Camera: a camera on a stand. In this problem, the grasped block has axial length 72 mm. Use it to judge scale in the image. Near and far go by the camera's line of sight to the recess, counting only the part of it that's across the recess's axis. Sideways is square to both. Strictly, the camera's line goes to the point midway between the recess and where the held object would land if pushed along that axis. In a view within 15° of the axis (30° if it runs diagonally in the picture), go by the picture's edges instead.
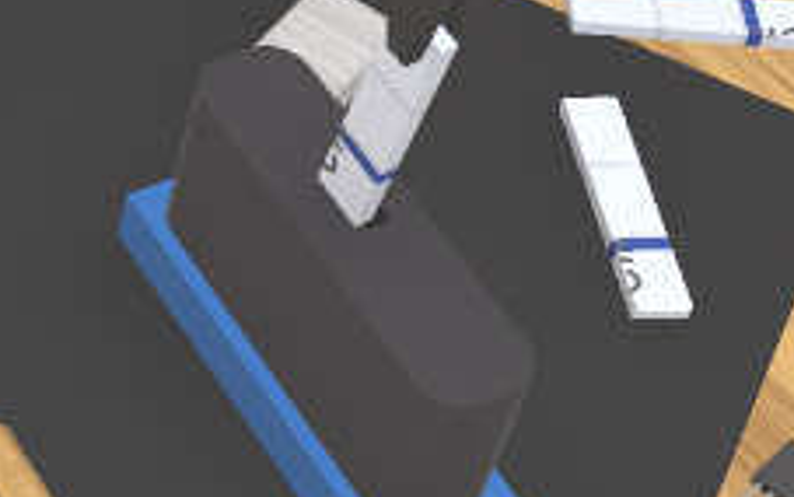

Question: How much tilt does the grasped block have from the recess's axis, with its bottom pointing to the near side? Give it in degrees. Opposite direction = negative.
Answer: -5
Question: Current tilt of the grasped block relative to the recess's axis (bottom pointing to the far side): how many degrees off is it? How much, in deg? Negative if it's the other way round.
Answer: 5
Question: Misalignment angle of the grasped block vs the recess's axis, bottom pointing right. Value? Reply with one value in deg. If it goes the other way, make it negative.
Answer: -5
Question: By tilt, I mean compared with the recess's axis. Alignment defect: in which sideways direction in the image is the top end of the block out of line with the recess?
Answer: Right
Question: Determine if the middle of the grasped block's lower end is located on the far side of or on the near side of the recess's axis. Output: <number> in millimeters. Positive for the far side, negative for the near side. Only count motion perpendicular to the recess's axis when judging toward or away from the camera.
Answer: -3.7
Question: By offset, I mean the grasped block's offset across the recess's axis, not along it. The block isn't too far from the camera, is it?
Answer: No, it isn't.
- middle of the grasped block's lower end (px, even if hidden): (343, 200)
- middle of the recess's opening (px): (358, 198)
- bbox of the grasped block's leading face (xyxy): [321, 175, 365, 224]
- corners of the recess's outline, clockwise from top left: (325, 175), (349, 166), (391, 220), (366, 229)
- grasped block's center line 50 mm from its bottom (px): (402, 78)
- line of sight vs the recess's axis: 41 deg
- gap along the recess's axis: 1.9 mm
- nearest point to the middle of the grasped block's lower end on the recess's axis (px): (359, 193)
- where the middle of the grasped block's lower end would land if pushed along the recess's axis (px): (341, 205)
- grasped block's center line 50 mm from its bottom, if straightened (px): (387, 58)
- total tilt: 7 deg
